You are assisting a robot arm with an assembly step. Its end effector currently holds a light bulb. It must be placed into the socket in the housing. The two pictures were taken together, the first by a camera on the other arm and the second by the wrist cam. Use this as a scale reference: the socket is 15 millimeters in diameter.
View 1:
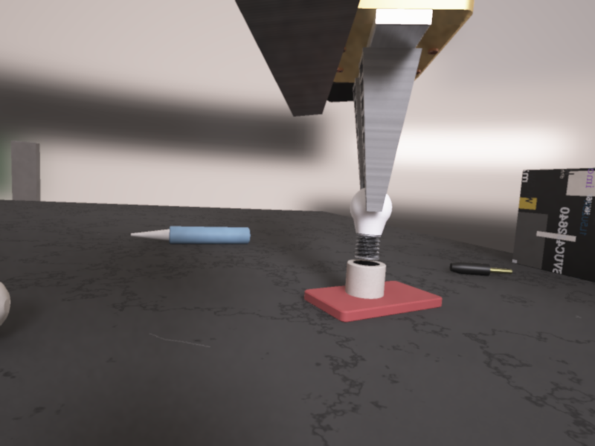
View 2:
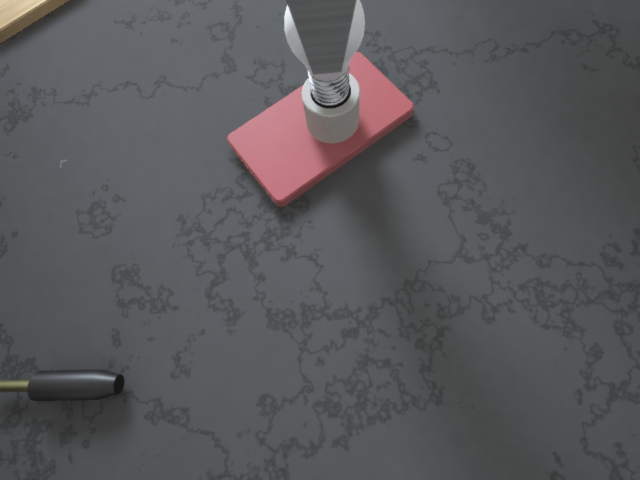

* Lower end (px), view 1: [366, 258]
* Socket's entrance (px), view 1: [366, 263]
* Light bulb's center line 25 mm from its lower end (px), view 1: [370, 214]
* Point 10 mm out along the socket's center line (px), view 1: [367, 245]
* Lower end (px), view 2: [330, 89]
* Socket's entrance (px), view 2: [330, 91]
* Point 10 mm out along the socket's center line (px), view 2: [329, 70]
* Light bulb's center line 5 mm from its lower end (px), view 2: [329, 80]
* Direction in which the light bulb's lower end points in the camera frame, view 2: [0.08, 0.24, 0.97]
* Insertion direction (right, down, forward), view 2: [0.07, 0.31, 0.95]
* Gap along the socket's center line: 2 mm
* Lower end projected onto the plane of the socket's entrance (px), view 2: [330, 94]
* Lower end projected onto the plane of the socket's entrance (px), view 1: [366, 262]
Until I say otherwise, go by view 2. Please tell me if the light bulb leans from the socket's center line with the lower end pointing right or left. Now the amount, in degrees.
Right, 1 deg
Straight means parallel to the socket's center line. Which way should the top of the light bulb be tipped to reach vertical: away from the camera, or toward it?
away
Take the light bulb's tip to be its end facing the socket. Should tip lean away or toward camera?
toward
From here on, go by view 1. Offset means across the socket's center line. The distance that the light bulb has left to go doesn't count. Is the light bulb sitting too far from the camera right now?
Yes
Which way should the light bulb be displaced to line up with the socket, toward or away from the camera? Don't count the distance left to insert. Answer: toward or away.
toward
